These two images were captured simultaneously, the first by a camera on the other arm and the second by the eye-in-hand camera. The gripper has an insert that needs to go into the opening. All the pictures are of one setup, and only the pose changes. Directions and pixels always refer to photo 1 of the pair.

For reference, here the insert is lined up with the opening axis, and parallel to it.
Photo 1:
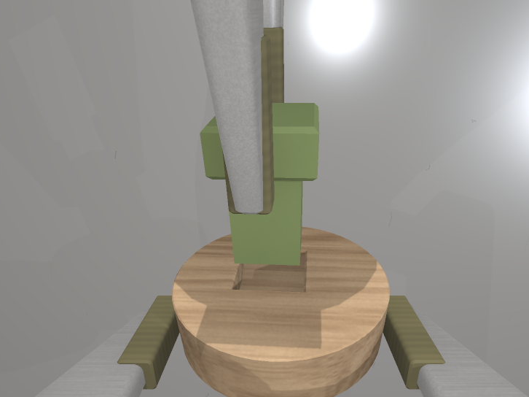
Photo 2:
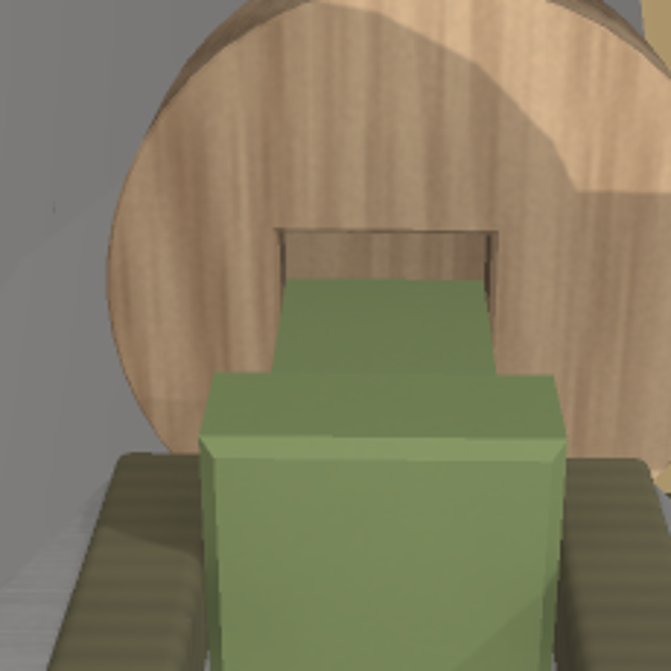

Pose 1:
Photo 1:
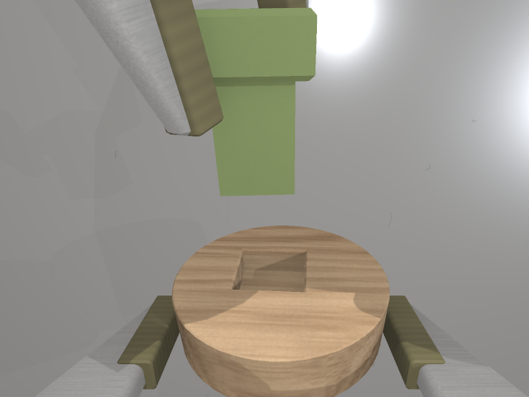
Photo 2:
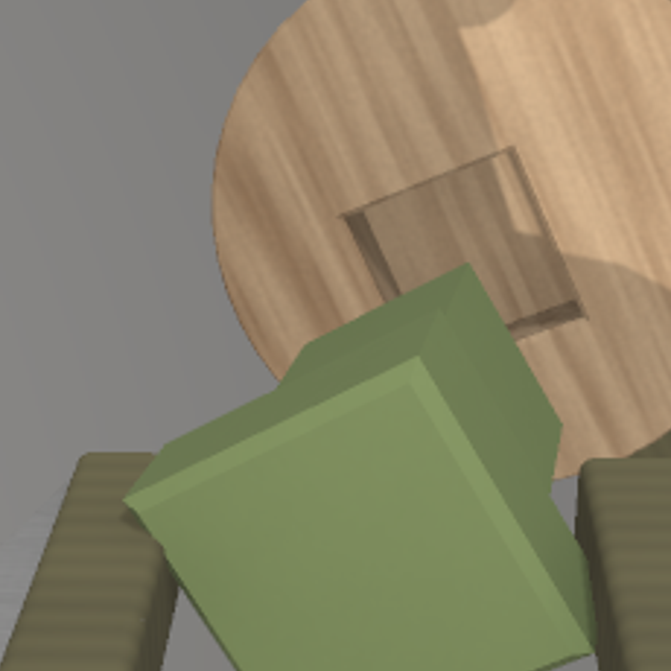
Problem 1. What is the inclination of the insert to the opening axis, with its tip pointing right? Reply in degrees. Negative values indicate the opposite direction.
0

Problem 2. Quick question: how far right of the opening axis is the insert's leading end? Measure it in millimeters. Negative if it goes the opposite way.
-2.2

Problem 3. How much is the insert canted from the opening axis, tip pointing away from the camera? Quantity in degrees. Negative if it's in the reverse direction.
0

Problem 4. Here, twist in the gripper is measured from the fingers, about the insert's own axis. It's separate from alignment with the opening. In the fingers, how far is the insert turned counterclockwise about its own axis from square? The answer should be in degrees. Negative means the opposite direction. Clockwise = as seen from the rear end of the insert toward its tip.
31

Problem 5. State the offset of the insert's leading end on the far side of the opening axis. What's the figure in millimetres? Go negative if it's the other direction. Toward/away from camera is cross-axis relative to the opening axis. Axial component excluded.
0.3

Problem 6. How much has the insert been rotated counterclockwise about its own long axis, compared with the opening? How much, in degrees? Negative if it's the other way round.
6

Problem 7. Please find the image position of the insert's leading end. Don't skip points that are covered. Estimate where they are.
[258, 180]

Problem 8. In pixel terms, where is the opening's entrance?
[270, 268]

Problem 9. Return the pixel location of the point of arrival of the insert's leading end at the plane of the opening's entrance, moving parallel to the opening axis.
[262, 268]

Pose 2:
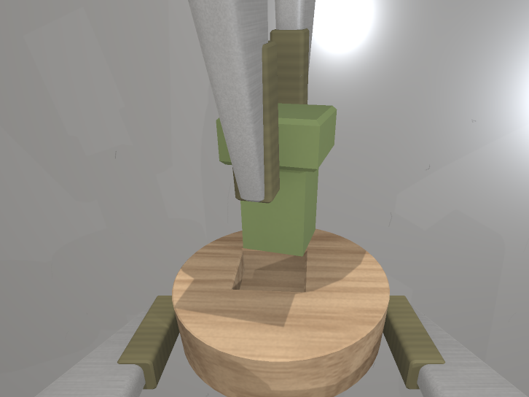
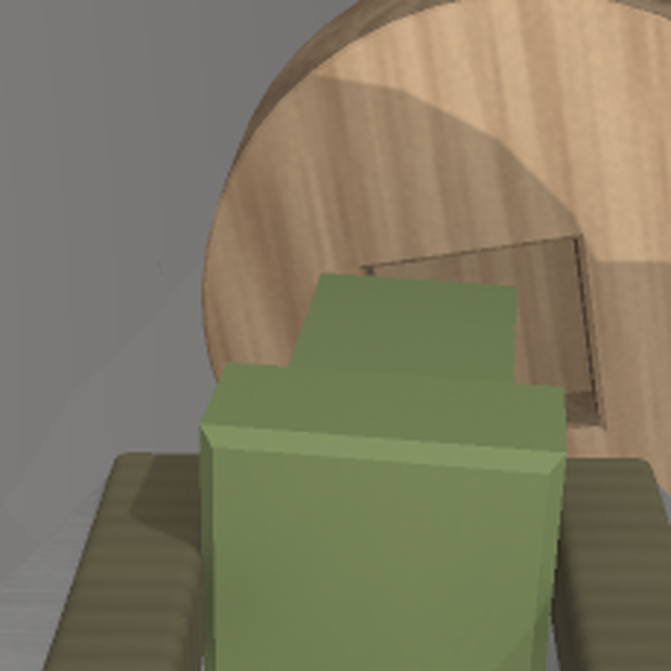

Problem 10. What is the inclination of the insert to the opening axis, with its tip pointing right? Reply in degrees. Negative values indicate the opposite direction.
-1

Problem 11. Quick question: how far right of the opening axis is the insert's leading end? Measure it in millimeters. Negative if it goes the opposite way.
3.0

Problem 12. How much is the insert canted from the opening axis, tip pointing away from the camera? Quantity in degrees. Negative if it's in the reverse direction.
-4

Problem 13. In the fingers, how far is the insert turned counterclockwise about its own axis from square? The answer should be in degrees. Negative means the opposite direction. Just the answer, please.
-1

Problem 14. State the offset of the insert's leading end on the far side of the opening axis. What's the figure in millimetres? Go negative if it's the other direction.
5.7

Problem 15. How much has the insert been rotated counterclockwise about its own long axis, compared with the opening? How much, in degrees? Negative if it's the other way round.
-12

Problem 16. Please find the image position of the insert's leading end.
[280, 238]

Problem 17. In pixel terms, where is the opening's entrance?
[270, 268]

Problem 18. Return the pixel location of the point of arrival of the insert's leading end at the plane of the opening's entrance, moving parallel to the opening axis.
[281, 256]
